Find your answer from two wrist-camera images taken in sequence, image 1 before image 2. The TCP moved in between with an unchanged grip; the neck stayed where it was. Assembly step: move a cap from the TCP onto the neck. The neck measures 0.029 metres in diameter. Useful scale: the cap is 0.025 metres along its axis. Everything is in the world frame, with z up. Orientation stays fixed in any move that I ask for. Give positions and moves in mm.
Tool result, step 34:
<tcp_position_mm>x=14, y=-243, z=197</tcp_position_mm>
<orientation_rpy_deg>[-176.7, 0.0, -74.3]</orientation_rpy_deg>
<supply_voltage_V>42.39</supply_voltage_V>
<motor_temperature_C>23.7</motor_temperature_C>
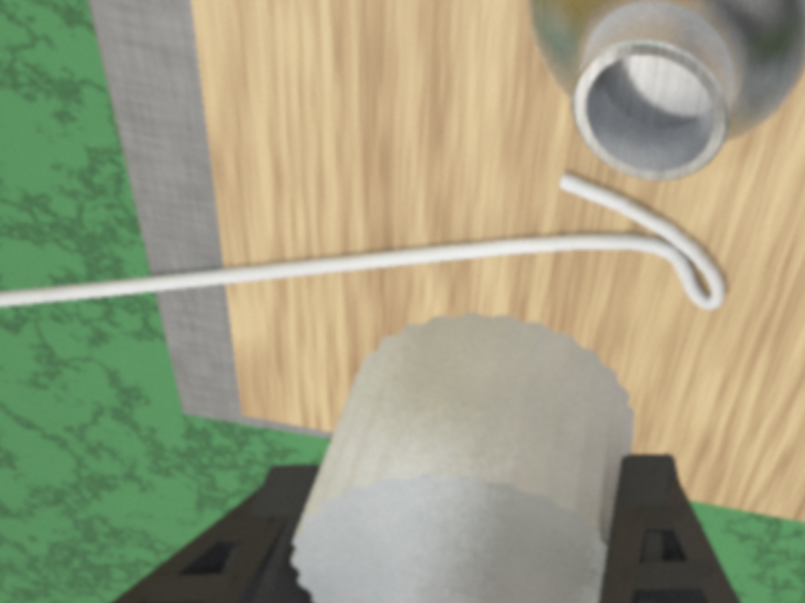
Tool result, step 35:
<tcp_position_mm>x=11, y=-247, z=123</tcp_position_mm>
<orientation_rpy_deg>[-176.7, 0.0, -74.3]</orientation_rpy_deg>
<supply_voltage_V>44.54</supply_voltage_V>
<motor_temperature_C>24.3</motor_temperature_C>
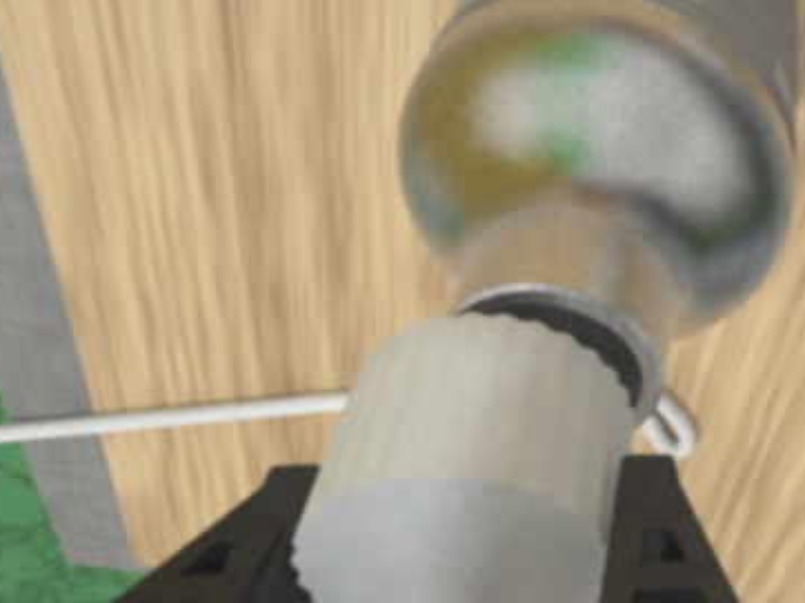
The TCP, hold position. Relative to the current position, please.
x=0, y=0, z=0
